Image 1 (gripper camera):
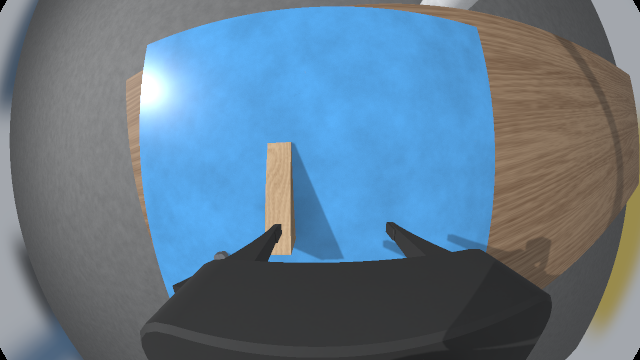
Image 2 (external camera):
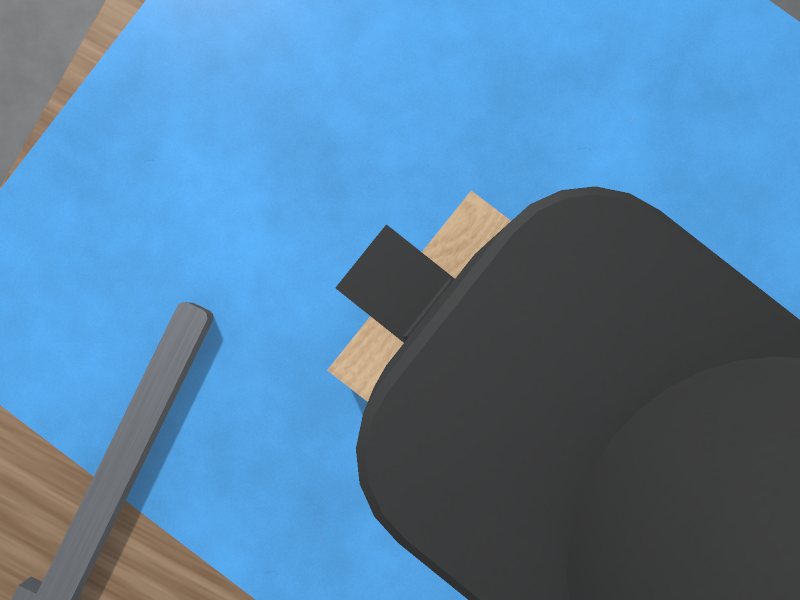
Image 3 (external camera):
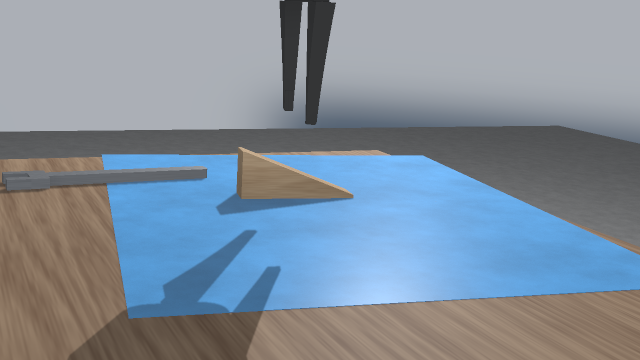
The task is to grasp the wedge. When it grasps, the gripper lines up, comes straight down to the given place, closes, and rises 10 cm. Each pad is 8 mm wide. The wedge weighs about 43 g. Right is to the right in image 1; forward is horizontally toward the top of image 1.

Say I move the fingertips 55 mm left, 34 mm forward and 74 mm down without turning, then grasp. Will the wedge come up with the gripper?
Yes

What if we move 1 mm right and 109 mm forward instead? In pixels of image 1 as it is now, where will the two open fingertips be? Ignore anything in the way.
[282, 84] and [389, 85]

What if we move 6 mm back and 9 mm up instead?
[280, 239] and [388, 237]

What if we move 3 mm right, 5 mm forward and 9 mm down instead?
[287, 218] and [387, 217]

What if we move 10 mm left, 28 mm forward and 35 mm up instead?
[253, 203] and [388, 201]
